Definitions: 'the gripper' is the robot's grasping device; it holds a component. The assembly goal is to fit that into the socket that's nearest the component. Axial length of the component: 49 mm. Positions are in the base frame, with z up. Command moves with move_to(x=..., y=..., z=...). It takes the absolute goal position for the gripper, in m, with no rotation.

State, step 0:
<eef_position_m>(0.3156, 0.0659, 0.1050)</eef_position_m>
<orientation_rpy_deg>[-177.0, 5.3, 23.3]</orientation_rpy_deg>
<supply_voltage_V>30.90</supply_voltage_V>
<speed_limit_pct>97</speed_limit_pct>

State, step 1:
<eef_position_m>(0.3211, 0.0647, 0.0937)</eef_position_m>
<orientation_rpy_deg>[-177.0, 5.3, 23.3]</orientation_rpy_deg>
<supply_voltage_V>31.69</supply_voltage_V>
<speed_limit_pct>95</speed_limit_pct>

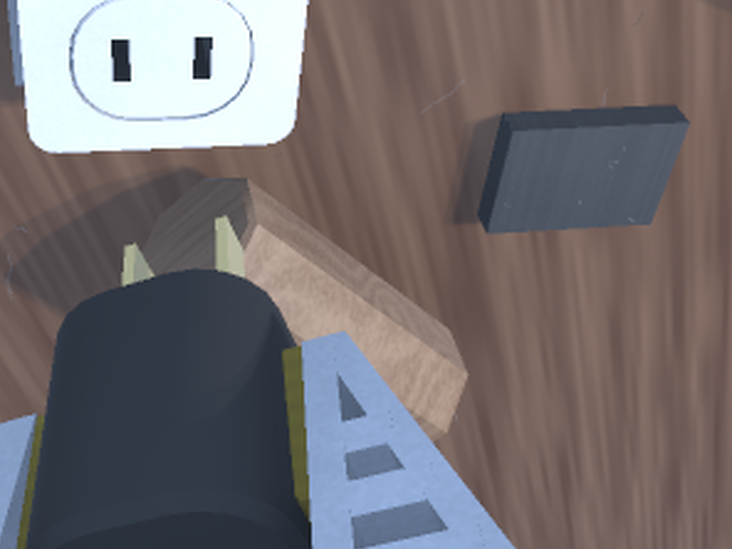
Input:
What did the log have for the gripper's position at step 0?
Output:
(0.3156, 0.0659, 0.1050)
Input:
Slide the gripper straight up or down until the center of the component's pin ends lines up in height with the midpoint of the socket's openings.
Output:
move_to(x=0.3211, y=0.0647, z=0.0577)
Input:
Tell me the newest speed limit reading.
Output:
95%
